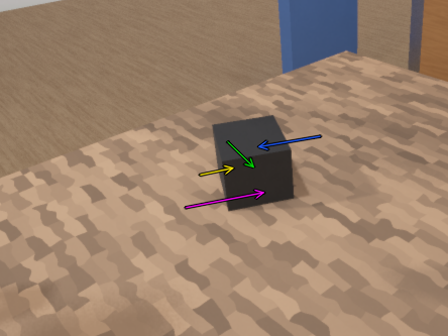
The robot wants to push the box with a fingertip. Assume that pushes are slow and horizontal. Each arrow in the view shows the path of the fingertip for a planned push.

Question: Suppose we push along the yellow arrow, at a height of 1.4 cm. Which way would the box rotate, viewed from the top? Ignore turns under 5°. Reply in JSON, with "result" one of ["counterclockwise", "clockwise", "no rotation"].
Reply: {"result": "clockwise"}
